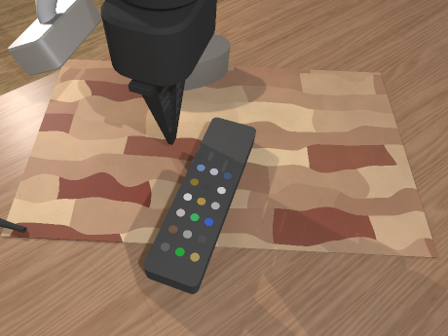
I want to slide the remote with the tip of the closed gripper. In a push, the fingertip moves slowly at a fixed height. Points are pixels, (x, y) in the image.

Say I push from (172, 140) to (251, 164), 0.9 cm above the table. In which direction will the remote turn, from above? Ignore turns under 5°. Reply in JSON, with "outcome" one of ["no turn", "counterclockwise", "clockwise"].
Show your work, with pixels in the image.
In the image, it goes mostly right.
The center of mass is at (206, 195).
The push's line passes above the center of mass.
Pushing right, above the center of mass, turns it clockwise.
Answer: {"outcome": "clockwise"}
